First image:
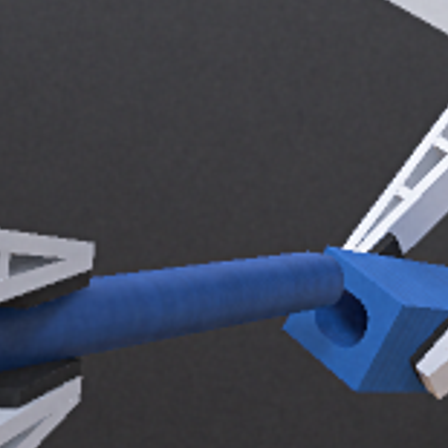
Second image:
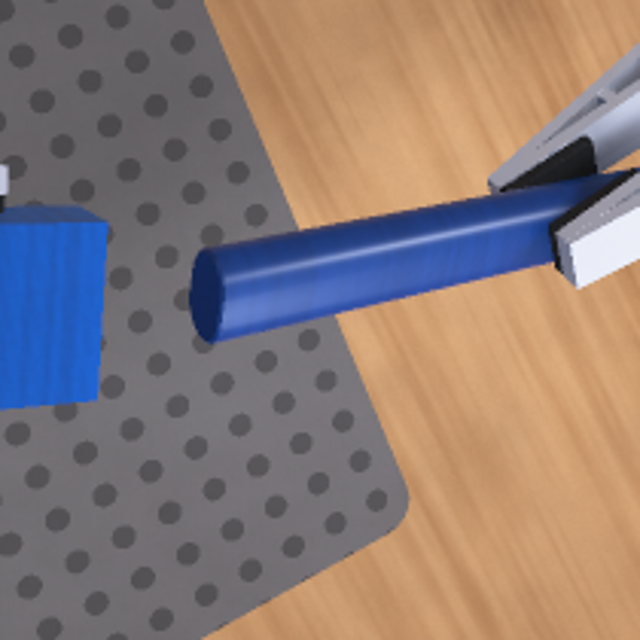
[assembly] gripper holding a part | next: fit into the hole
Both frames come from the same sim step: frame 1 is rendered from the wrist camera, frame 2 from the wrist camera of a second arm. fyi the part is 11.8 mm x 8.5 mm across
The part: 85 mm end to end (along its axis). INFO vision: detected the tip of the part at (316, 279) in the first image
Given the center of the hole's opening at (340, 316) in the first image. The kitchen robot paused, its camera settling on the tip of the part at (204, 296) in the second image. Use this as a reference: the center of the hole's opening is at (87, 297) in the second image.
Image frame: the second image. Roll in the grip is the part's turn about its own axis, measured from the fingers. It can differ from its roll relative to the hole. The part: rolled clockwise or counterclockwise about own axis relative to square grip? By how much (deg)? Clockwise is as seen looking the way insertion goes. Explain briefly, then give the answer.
Across its tip, its midline runs from (198, 337) to (210, 254)
Square in the fingers, that would run from (198, 337) to (210, 254)
So it's rolled about 0°
Answer: 0 degrees
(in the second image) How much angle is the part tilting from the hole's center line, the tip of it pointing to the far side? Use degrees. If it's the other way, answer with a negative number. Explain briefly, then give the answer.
Tip at (204, 296)
50 mm back along its center line: (525, 228)
If it were straight, that would be at (555, 276)
The difference has a component of 22.0 px to the far side
At about 3.87 px/mm, that's 22.0 / 3.87 = 5.7 mm
Its tail end leans asin(5.7 / 50) = 7° that way, so its tip points to the near side
Answer: -7
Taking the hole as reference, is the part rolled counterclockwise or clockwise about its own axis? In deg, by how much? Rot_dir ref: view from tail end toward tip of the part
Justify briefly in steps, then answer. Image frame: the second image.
Across its tip, its midline runs from (198, 337) to (210, 254)
Matched to the hole, that would run from (207, 345) to (201, 247)
So it's rolled about 23° counterclockwise
Answer: 23 degrees counterclockwise
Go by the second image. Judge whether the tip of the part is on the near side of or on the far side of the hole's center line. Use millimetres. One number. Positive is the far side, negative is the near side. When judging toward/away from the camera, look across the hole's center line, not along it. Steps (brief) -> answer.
The second image: tip at (204, 296), hole at (87, 297)
The first image: tip at (316, 279), hole at (340, 316)
Let g be the gap along the axis, d the offset away from the second image's camera, and s the offset downward in the second image
s ≈ 0.6 mm
In the second image it looks 13.4 mm out along the axis: 0.98 g - 0.21 d = 13.4
In the first image it looks -5.5 mm across the axis (down is positive): 0.79 d - 0.62 s = -5.5
Solving: g = 12.3 mm, d = -6.5 mm
Answer: -6.5
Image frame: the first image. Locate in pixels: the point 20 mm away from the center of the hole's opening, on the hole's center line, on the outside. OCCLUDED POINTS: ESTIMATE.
(262, 309)
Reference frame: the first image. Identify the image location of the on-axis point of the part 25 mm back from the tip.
(207, 296)
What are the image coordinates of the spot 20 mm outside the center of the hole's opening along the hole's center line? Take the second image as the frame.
(248, 288)
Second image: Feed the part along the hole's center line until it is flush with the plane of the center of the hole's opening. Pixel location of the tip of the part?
(99, 302)
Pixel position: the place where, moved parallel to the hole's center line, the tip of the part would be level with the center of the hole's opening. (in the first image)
(361, 285)
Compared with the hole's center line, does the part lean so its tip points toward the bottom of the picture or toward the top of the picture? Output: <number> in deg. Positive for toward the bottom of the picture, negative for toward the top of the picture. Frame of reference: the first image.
-10
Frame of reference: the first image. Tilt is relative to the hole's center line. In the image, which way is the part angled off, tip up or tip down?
Tip up
